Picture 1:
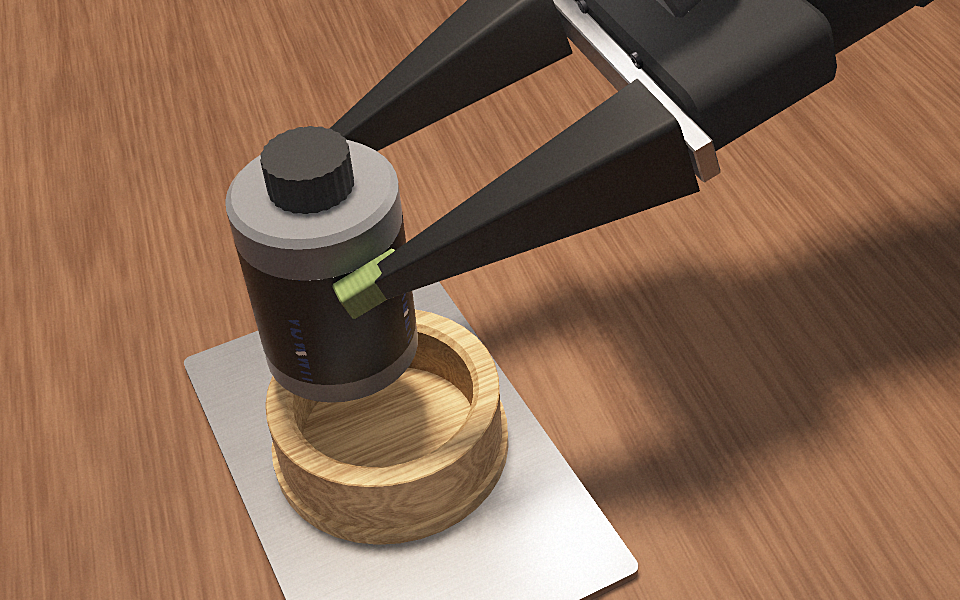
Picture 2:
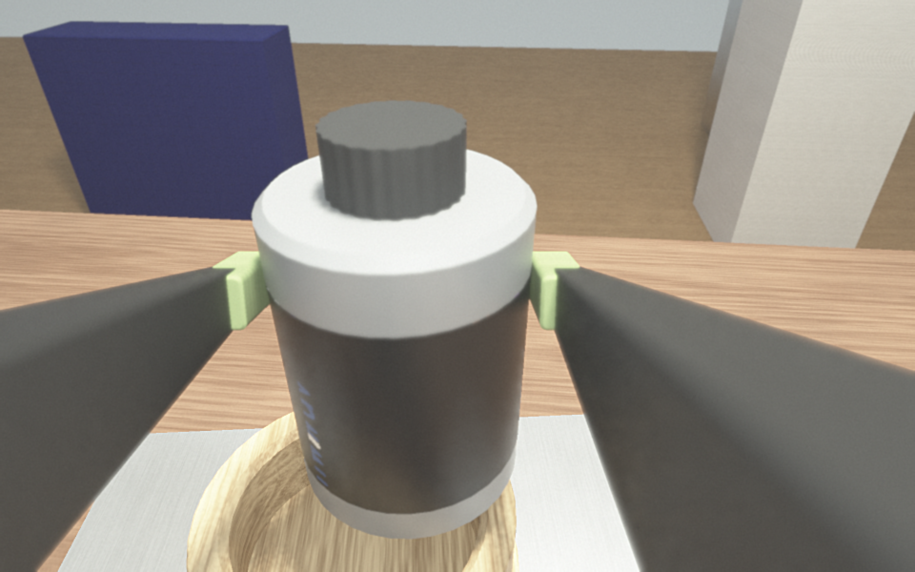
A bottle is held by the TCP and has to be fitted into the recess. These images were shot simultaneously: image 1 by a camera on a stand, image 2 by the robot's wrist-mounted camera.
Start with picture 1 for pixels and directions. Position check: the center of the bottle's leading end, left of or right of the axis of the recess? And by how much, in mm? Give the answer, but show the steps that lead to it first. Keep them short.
Lower end at (343, 348), recess at (382, 390)
Gap along the axis ≈ 11.0 mm
Pushed straight in, it lands at (347, 370)
Its miss has a component of 31.0 px left
Scale that way ≈ 3.01 px/mm
Offset = 31.0 / 3.01 = 10.3 mm
Answer: 10.3 mm left
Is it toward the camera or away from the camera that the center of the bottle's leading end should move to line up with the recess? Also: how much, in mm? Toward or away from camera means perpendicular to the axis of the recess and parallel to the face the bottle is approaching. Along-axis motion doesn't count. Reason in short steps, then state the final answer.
Picture 1: lower end at (343, 348), recess at (382, 390)
Picture 2: lower end at (412, 449), recess at (356, 505)
Let g be the gap along the axis, d the offset away from picture 1's camera, and s the offset to the right in picture 1
s ≈ -10.3 mm
In picture 1 it looks 15.9 mm out along the axis: 0.66 g + 0.75 d + 0.02 s = 15.9
In picture 2 it looks 9.6 mm out along the axis: 0.6 g - 0.36 d - 0.71 s = 9.6
Solving: g = 10.9 mm, d = 11.9 mm
Answer: 11.9 mm toward
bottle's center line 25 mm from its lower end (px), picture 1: (332, 294)
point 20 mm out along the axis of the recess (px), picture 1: (375, 349)
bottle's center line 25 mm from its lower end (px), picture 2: (407, 373)
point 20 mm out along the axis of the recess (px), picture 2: (348, 449)
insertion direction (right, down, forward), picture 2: [0.00, 0.83, 0.56]
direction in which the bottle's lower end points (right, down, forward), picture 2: [0.00, 0.83, 0.56]
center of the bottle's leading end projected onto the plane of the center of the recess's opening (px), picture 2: (414, 479)
